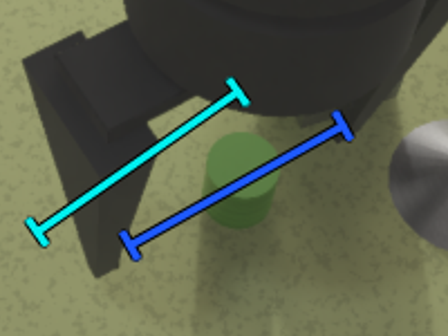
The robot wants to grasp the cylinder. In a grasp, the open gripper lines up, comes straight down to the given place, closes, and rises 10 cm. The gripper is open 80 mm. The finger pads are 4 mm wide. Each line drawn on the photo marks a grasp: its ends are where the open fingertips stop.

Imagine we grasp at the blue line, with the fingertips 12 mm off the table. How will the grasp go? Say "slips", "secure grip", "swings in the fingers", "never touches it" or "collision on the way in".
secure grip
